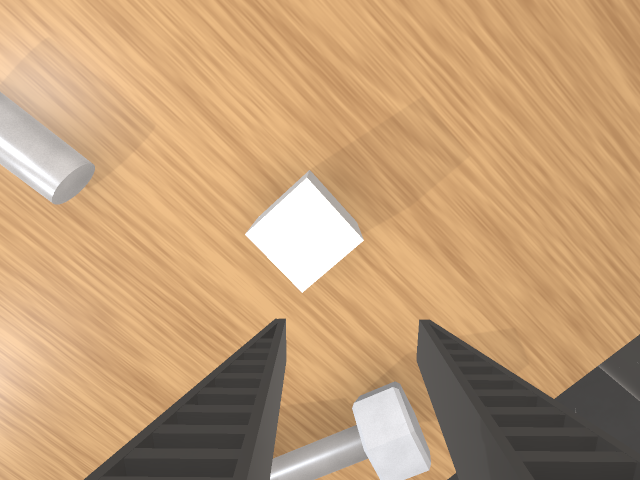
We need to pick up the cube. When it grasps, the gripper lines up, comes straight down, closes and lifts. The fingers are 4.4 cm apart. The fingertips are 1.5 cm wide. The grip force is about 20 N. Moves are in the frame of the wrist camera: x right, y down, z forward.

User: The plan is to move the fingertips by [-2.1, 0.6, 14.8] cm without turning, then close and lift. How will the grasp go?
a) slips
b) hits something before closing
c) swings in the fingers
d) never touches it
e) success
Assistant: d

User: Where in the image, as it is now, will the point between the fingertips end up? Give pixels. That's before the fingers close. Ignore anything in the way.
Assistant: [305, 296]

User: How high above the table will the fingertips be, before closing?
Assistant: 1.9 cm

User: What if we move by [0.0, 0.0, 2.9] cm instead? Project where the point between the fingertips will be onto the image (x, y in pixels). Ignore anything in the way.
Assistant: [346, 322]

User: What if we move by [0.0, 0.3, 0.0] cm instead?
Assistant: [352, 348]
